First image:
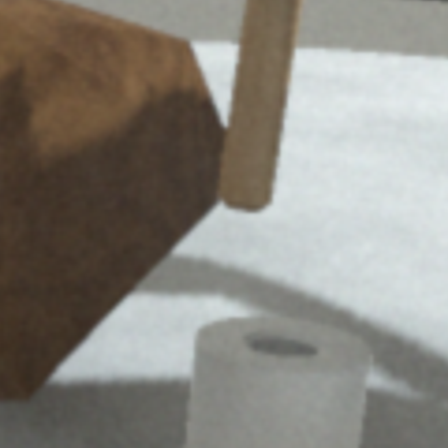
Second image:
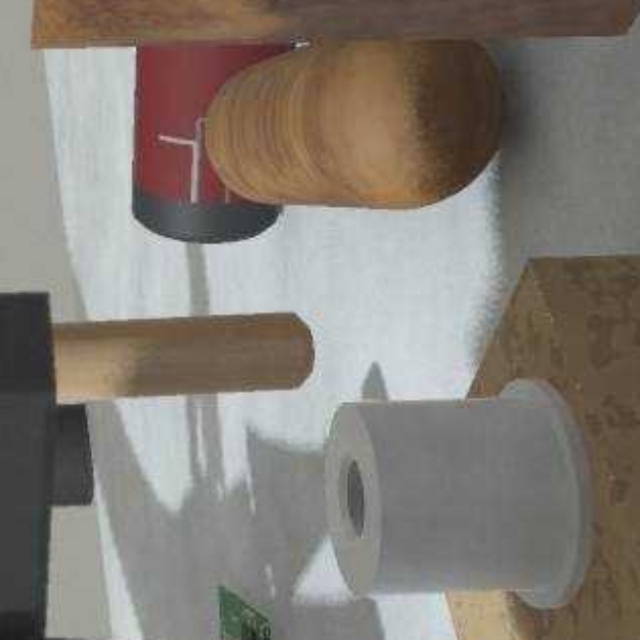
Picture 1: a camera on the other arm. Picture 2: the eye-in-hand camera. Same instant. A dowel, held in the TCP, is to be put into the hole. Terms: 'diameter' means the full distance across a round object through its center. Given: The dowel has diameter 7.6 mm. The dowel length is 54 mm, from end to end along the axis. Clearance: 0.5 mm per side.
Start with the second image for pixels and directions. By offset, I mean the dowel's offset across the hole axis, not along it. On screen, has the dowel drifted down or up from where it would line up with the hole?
Up

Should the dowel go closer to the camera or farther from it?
Farther

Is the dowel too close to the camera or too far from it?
Too close

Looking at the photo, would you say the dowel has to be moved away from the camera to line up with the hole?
Yes

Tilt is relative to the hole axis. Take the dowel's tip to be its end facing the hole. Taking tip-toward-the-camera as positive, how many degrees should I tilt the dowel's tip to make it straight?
3 degrees

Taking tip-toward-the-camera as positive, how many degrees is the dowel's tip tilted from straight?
-3 degrees

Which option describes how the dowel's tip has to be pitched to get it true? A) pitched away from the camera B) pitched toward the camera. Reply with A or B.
B
